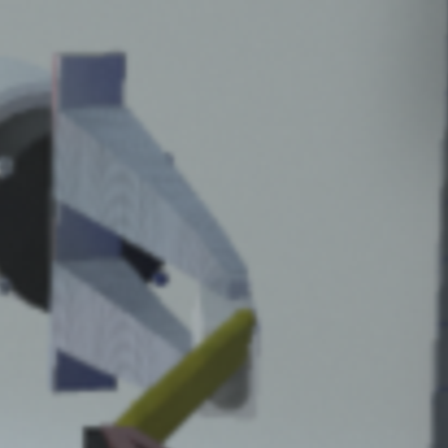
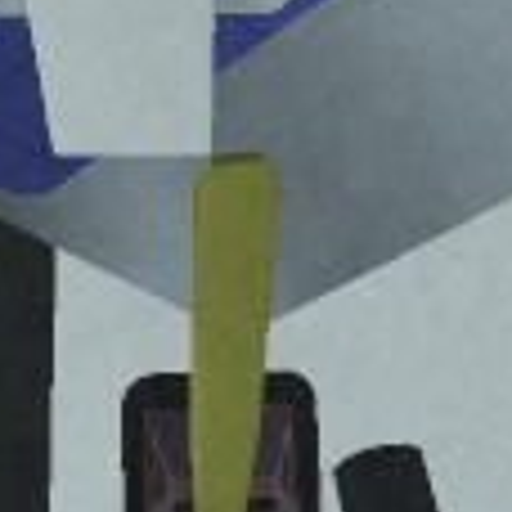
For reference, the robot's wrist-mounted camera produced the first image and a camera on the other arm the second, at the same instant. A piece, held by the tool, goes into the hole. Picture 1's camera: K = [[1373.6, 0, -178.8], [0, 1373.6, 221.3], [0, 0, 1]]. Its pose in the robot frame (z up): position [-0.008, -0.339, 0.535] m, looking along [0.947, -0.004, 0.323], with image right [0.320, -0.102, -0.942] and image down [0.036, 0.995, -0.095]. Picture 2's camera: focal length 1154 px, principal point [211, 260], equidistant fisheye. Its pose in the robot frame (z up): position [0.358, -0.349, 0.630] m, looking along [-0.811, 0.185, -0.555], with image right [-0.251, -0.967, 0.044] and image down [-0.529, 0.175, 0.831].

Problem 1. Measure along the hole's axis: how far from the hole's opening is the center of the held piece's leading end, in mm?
12.0 mm
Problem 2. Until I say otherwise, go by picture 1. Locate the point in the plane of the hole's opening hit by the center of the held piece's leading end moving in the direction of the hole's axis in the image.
[243, 310]
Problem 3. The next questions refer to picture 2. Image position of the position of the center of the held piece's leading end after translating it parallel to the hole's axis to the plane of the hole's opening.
[242, 102]
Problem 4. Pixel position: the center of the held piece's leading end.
[238, 158]
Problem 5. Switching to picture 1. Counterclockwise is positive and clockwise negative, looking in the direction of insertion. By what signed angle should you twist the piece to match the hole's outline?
+10°
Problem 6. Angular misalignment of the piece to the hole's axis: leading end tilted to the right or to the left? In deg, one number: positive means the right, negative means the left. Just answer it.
20
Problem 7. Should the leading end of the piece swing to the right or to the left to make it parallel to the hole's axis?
left
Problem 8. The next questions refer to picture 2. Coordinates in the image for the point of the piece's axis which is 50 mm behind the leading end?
[225, 417]
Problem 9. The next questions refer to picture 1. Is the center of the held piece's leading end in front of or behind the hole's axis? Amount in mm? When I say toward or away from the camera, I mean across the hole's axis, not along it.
in front, 11.8 mm
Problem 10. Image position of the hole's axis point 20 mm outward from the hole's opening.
[235, 412]
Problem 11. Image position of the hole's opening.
[229, 373]
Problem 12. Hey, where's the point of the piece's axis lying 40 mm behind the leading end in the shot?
[169, 403]
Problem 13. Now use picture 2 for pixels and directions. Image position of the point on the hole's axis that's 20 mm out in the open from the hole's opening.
[140, 204]
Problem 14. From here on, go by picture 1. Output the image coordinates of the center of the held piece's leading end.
[247, 330]
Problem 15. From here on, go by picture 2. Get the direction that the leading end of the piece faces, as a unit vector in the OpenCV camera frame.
[0.02, -0.74, -0.67]
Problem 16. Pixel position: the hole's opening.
[133, 116]
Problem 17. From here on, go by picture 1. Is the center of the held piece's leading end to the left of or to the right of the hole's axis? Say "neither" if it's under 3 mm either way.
right
